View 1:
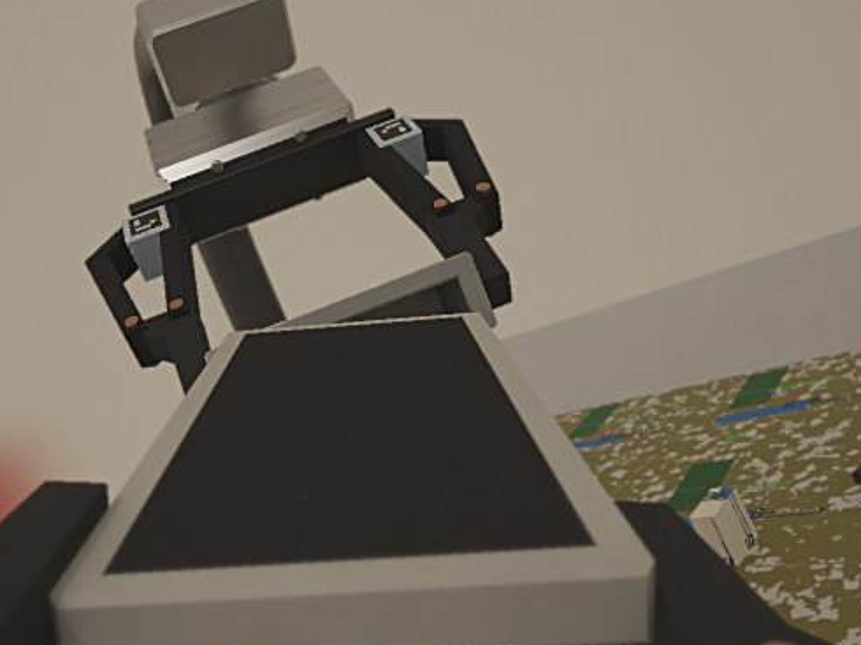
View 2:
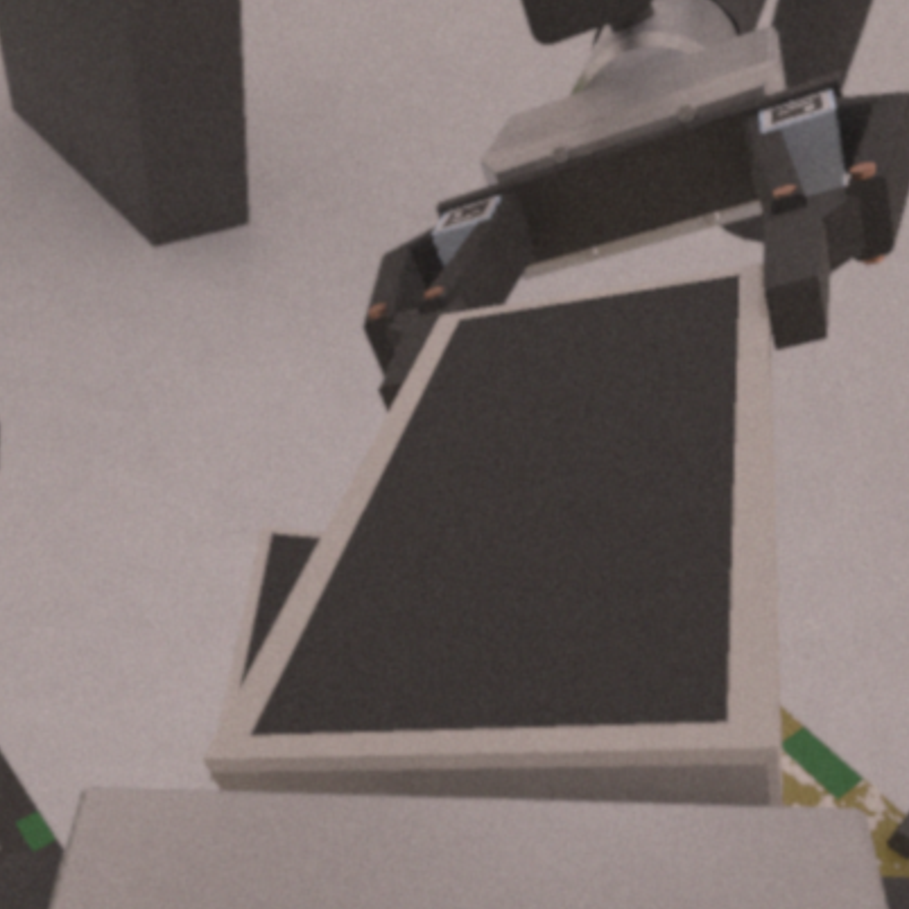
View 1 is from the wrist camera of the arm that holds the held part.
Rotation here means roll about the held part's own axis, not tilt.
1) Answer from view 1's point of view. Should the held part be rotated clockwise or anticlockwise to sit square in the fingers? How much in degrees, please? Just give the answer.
6 deg clockwise
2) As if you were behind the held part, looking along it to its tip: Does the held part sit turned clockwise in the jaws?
No
